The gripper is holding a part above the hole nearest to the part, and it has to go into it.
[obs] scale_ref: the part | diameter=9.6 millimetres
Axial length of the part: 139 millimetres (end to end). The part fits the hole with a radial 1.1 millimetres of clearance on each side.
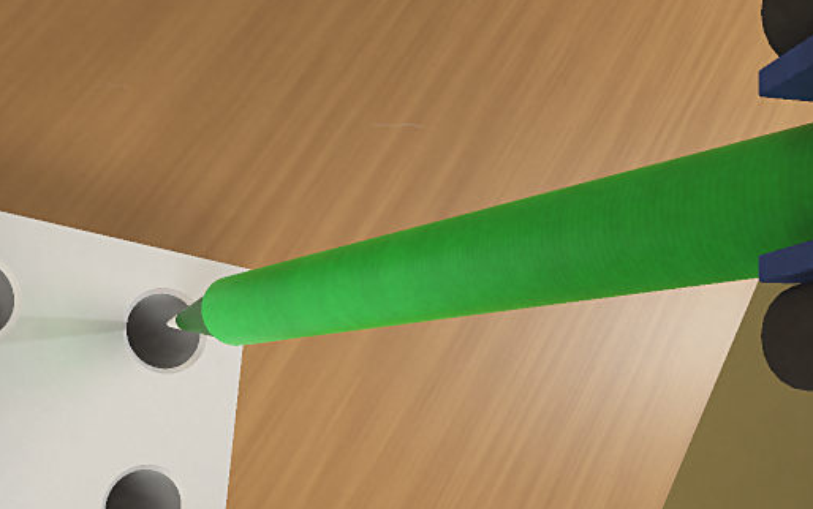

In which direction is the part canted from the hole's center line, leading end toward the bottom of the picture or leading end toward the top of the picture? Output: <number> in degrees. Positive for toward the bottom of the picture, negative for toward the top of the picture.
0
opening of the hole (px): (166,330)
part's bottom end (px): (170,323)
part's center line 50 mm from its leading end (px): (346,289)
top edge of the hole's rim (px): (158,293)
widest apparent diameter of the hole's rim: 77 px
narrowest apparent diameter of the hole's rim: 72 px
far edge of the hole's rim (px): (201,325)
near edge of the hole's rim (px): (129,337)
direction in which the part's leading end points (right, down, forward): [-0.66, 0.01, 0.75]
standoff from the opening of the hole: 2 mm
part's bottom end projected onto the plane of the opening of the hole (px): (166,324)
